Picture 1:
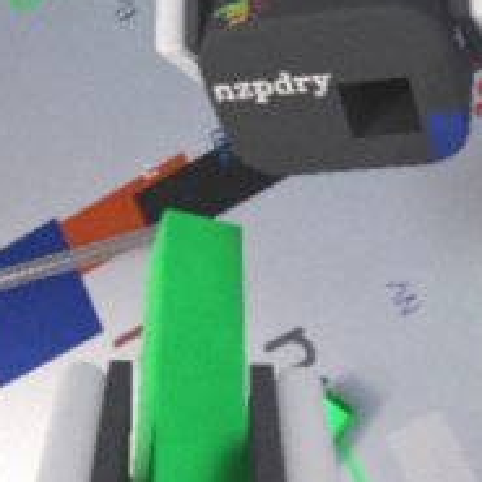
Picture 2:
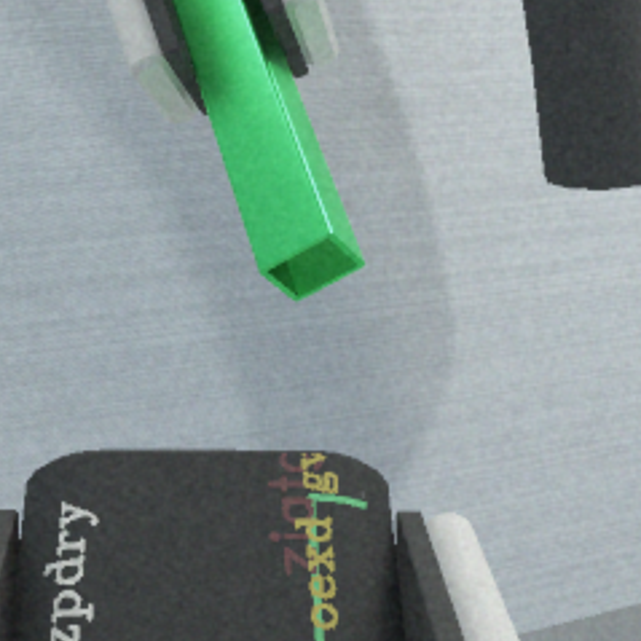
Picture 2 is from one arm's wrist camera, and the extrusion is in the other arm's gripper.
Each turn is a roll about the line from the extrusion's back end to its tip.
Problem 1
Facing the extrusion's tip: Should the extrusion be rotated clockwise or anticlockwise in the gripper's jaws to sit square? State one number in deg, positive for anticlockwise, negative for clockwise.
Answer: -13

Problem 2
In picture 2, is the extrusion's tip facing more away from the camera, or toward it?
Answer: Toward

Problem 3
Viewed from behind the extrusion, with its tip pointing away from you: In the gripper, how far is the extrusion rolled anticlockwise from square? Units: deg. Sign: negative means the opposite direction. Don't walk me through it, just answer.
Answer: -13

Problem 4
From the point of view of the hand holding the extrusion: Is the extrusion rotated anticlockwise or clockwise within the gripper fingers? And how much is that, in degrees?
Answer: Clockwise, 13°

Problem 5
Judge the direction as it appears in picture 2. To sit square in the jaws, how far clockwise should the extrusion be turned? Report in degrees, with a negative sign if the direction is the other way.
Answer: +13
